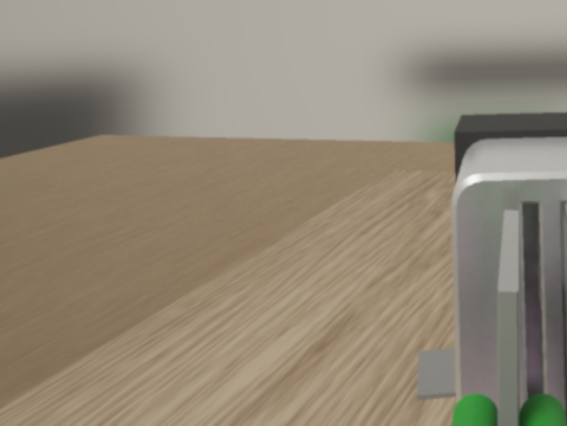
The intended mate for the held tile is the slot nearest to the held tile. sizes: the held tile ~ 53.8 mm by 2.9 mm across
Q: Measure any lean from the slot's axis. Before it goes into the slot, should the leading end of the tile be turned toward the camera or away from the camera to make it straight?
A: toward

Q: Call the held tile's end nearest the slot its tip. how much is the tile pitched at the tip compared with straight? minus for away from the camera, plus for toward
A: -2°

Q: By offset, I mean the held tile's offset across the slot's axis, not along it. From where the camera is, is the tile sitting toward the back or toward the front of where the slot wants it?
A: front

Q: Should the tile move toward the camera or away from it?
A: away

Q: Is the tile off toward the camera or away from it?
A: toward

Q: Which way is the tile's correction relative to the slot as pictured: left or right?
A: Right

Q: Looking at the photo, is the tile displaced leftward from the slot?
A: Yes
